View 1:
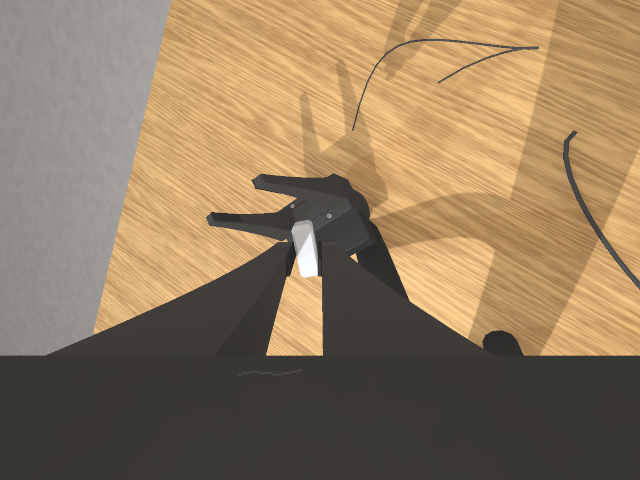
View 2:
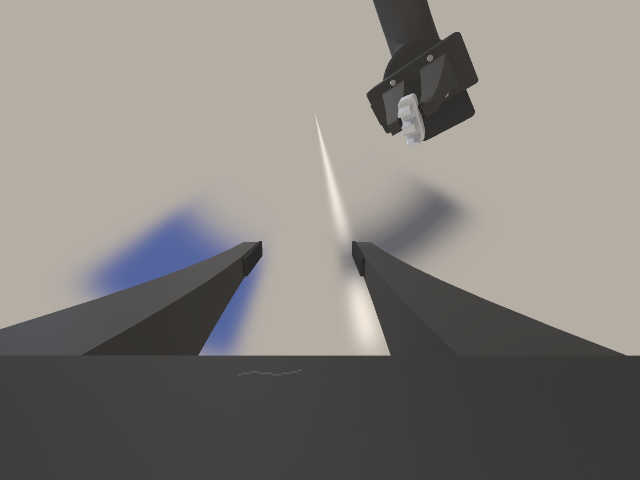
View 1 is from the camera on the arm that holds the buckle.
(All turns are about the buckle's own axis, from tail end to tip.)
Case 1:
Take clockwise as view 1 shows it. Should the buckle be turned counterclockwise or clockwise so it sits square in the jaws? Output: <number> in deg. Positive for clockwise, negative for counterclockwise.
10
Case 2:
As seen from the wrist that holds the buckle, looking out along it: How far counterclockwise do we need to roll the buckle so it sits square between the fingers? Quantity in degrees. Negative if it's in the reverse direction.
-10
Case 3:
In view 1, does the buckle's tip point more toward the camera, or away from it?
away
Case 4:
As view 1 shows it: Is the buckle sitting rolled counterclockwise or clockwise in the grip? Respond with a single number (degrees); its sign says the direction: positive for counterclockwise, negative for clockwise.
10
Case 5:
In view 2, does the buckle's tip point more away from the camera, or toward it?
toward
